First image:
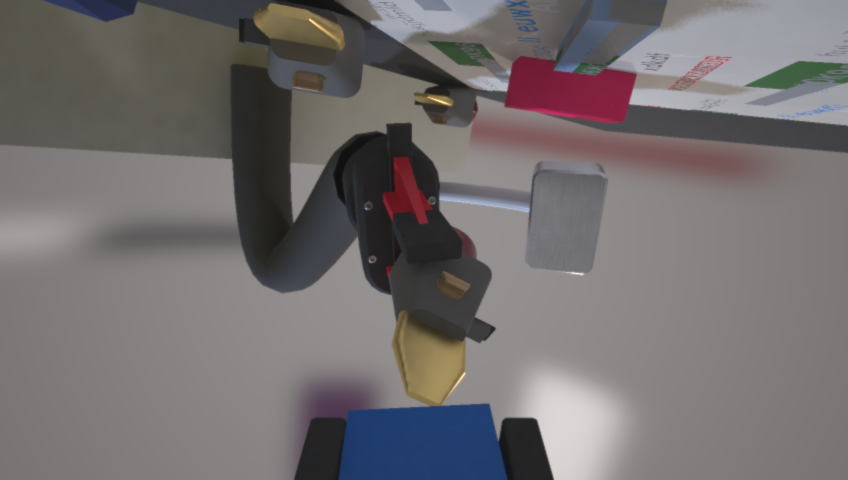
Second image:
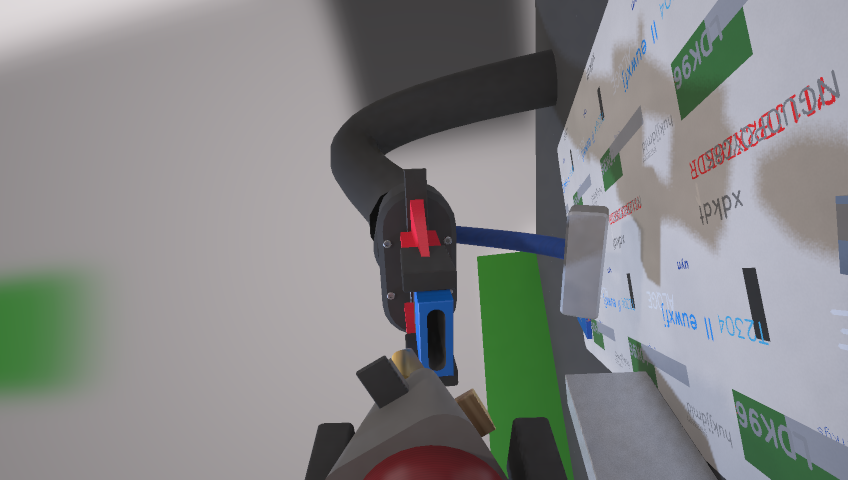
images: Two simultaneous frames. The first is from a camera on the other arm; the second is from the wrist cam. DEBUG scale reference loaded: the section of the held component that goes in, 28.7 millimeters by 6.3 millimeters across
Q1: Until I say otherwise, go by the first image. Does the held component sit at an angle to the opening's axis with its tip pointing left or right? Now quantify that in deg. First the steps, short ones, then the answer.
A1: Tip at [423, 400]
50 mm back along its center line: [436, 298]
If it were straight, that would be at [417, 298]
The difference has a component of 19.5 px right
At about 2.34 px/mm, that's 19.5 / 2.34 = 8.3 mm
Its rear end leans asin(8.3 / 50) = 10° that way, so its tip points left
So: 10° left
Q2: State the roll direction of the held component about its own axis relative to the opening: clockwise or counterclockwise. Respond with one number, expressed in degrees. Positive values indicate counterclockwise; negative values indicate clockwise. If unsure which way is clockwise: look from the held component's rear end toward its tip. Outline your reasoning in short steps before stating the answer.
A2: Across its tip, its midline runs from [406, 392] to [439, 407]
Matched to the opening, that would run from [404, 398] to [442, 401]
So it's rolled about 28° counterclockwise
So: 28
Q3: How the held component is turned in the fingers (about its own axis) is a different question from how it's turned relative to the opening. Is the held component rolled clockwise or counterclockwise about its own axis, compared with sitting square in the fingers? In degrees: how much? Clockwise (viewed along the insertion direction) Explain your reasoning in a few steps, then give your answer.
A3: Across its tip, its midline runs from [406, 392] to [439, 407]
Square in the fingers, that would run from [404, 398] to [442, 401]
So it's rolled about 28° counterclockwise
So: 28° counterclockwise
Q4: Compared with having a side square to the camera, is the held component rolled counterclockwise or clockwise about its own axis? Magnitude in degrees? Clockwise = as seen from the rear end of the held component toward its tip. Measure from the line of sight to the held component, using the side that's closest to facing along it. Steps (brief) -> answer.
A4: Across its tip, its midline runs from [406, 392] to [439, 407]
Square to the camera, that would run from [404, 397] to [442, 402]
So it's rolled about 23° counterclockwise
So: 23° counterclockwise
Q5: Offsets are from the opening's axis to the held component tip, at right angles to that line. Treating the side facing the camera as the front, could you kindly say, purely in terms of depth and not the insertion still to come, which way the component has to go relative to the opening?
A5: Toward the front
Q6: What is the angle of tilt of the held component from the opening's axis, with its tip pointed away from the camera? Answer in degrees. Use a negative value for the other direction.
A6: 0
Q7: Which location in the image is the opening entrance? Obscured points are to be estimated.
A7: [419, 422]
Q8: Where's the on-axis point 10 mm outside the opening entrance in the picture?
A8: [417, 390]
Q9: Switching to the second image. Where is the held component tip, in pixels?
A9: [415, 361]
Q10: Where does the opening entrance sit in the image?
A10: [436, 341]
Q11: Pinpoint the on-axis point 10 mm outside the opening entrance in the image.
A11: [439, 356]
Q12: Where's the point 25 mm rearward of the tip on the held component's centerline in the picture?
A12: [420, 400]
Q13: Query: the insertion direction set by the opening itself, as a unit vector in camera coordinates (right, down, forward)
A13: [-0.09, -0.34, 0.94]
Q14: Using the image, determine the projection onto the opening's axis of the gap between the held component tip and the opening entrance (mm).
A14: 13.9
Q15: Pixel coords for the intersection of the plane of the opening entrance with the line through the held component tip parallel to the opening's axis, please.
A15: [413, 339]
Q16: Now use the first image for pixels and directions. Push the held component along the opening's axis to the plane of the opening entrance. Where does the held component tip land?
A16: [425, 443]
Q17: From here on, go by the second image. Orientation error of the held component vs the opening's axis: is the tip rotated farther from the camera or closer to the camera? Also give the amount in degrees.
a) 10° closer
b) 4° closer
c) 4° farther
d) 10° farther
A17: d
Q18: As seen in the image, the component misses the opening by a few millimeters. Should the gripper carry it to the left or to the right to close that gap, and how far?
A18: To the right, 9.2 mm
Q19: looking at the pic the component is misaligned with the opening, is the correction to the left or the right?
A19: to the right
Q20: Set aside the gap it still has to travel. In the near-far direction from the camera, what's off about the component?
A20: It's too near the camera.
